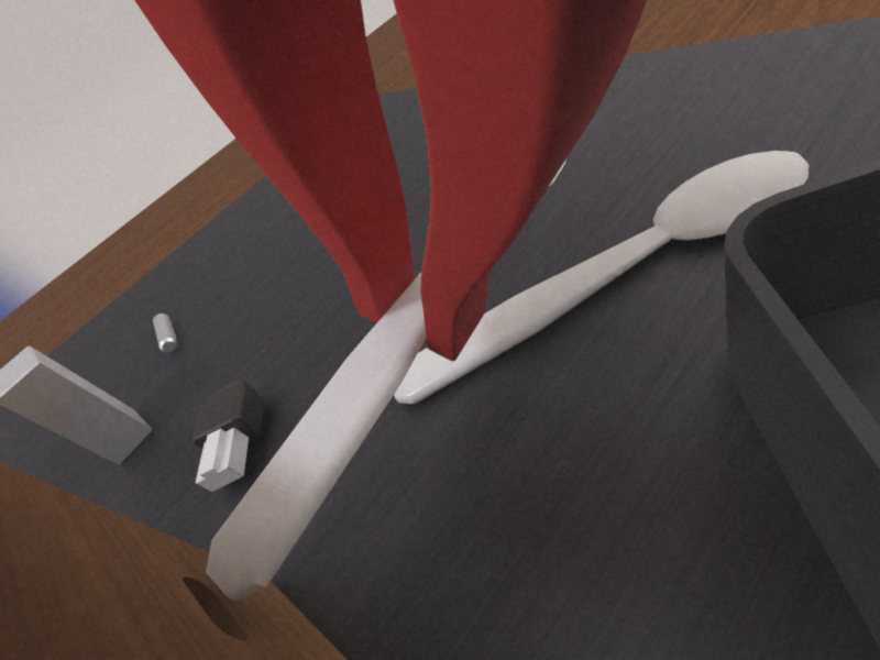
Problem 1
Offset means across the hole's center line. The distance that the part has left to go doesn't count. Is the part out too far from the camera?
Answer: Yes

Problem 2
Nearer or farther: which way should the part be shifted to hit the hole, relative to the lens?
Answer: Nearer

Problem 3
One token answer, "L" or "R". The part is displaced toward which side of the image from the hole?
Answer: L
